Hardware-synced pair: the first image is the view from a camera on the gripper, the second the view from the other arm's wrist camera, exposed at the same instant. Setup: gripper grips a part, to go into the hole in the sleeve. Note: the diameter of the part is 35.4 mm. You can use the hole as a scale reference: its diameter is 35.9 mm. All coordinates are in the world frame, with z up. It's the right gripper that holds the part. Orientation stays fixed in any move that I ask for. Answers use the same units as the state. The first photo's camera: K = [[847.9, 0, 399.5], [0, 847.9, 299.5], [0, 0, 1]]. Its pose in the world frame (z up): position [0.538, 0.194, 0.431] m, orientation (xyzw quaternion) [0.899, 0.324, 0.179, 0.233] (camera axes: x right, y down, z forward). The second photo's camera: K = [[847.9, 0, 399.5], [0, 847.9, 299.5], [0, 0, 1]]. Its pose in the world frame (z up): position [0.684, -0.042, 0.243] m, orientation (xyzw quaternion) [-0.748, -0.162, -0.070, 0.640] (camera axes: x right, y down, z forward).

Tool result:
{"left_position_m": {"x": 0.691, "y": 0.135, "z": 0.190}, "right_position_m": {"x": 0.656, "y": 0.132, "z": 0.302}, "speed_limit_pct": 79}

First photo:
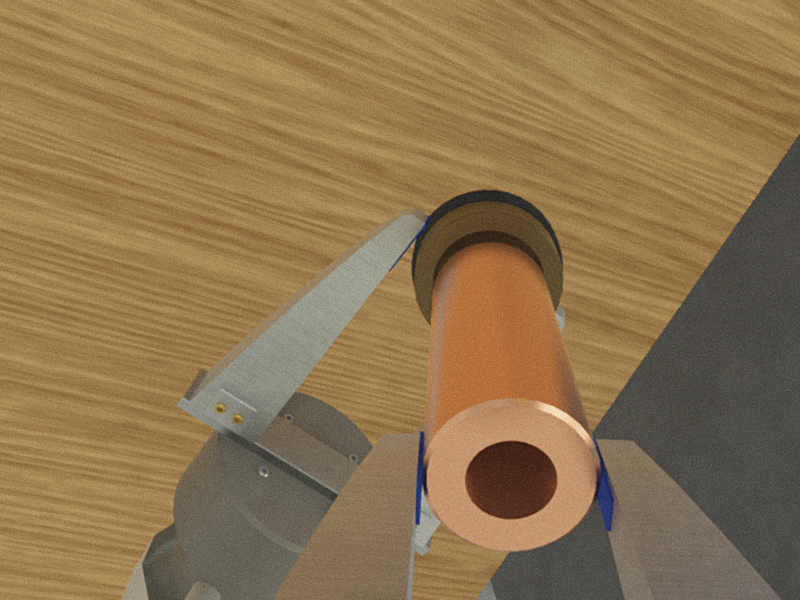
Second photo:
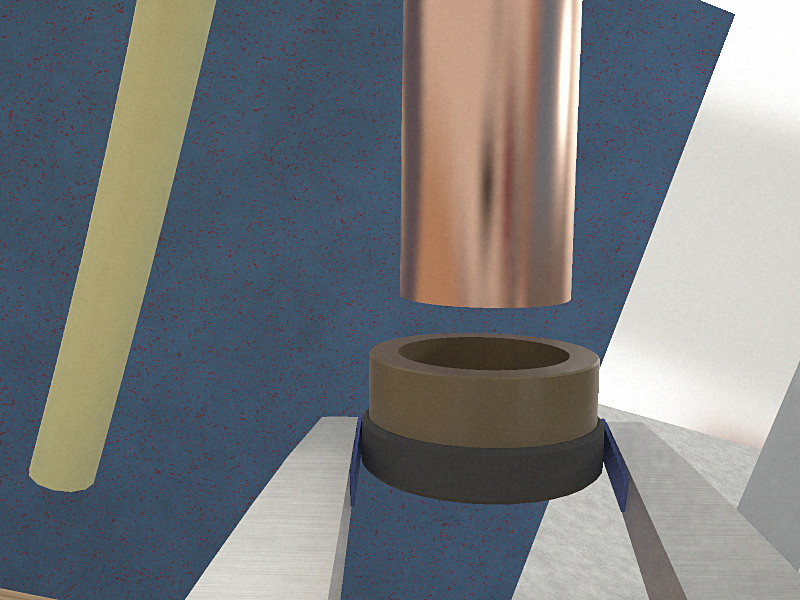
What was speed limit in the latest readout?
79%
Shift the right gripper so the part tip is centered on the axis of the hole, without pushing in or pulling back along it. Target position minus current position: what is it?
{"x": 0.000, "y": 0.000, "z": 0.000}
